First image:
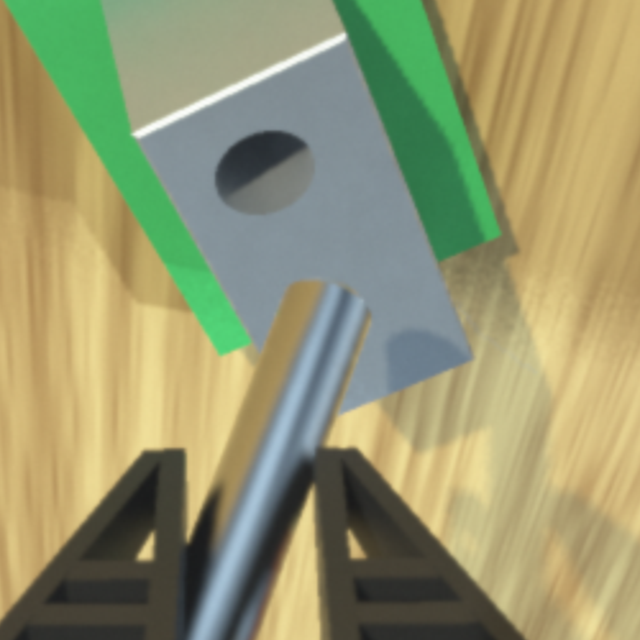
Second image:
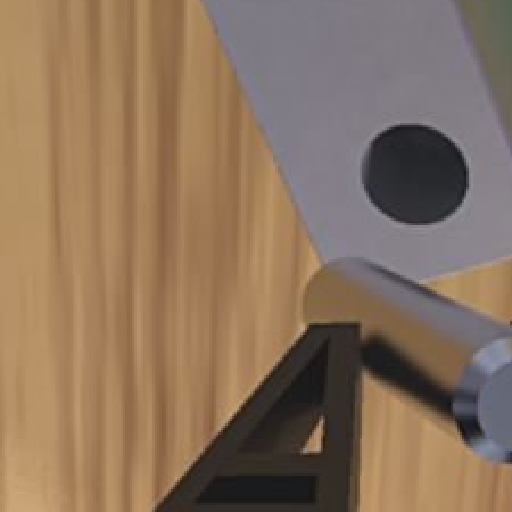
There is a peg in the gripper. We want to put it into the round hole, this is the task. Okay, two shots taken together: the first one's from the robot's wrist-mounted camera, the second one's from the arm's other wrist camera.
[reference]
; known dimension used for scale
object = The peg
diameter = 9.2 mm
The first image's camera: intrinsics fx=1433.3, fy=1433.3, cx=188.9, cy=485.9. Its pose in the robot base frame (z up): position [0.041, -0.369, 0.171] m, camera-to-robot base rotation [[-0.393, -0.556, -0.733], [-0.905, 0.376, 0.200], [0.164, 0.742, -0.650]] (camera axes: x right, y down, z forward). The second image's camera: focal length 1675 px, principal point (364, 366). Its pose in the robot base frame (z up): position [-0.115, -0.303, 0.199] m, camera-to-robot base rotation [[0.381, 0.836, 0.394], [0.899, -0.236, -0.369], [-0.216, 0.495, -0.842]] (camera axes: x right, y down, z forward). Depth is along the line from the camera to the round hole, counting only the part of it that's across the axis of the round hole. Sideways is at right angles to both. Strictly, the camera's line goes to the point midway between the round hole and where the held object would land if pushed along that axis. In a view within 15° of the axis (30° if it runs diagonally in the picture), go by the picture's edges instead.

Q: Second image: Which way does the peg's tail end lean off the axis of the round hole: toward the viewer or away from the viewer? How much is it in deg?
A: 30 deg toward
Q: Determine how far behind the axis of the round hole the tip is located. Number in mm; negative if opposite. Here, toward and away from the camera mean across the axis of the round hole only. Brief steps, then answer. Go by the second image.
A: The second image: tip at (345, 303), round hole at (414, 175)
The first image: tip at (331, 296), round hole at (265, 173)
Let g be the gap along the axis, d the offset away from the second image's camera, and s the offset to the right in the second image
s ≈ -0.7 mm
In the second image it looks 13.4 mm out along the axis: 0.44 g + 0.9 d = 13.4
In the first image it looks 13.6 mm out along the axis: 0.62 g - 0.61 d - 0.5 s = 13.6
Solving: g = 24.3 mm, d = 3.0 mm
So: 3.0
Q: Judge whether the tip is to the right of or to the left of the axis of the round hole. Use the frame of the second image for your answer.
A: left
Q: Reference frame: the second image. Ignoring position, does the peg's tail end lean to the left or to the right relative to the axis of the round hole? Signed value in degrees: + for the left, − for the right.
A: -19
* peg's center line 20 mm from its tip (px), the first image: (267, 468)
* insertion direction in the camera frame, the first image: [-0.16, -0.74, 0.65]
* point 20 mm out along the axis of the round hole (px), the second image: (374, 260)
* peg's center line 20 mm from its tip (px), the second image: (415, 343)
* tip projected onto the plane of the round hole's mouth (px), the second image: (397, 196)
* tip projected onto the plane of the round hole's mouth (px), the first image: (281, 153)
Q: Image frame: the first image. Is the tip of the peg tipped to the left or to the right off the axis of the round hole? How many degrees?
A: 34 deg right
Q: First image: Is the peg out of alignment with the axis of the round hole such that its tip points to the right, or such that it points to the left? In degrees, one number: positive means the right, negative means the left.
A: 34
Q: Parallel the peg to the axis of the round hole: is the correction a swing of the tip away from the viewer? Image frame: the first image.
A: yes
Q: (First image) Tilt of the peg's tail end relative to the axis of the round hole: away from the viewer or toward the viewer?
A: away
